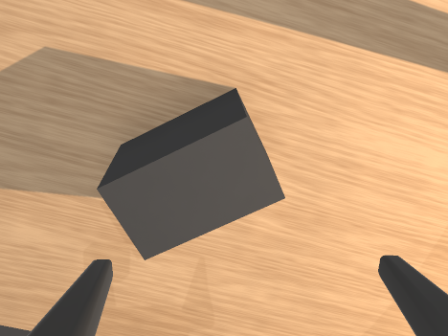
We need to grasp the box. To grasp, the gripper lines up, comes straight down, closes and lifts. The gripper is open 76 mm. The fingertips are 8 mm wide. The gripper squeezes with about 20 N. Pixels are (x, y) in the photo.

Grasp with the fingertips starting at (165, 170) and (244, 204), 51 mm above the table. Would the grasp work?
No
